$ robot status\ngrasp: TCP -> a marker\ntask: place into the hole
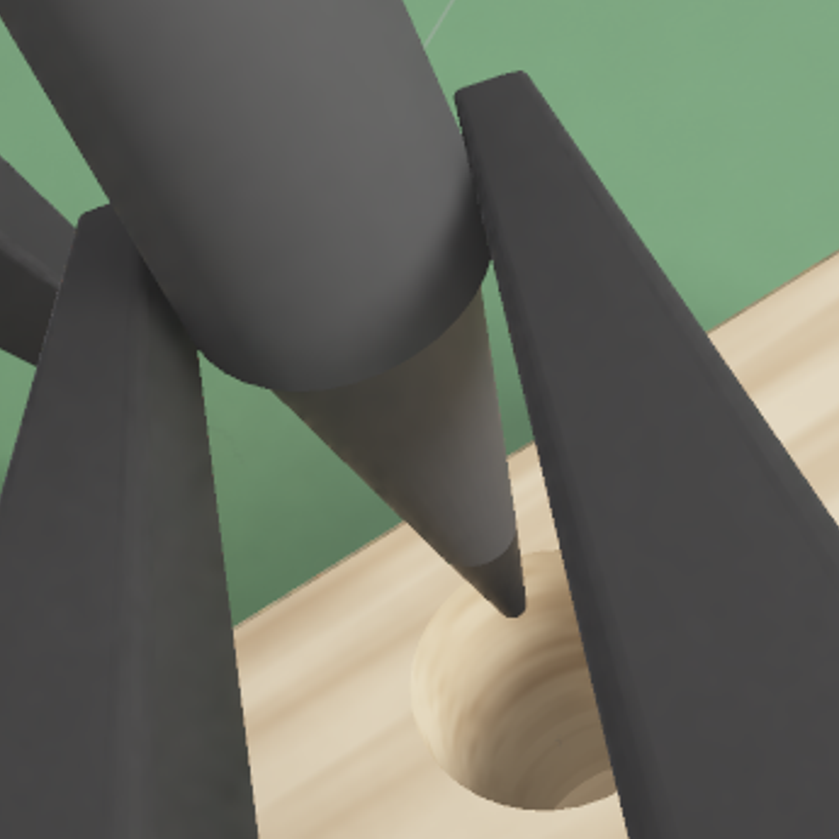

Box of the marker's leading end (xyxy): [499, 593, 526, 618]
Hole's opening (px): [548, 673]
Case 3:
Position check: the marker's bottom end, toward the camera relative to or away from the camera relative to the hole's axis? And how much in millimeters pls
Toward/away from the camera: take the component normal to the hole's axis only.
0 mm
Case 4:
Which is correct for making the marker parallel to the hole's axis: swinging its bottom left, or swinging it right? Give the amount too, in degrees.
0°
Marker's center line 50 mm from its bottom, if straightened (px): [244, 81]
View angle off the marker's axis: 36°
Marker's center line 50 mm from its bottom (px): [243, 81]
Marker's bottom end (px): [513, 605]
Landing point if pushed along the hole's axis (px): [547, 671]
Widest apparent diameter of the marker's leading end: 28 px
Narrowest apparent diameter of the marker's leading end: 24 px
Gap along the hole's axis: 8 mm
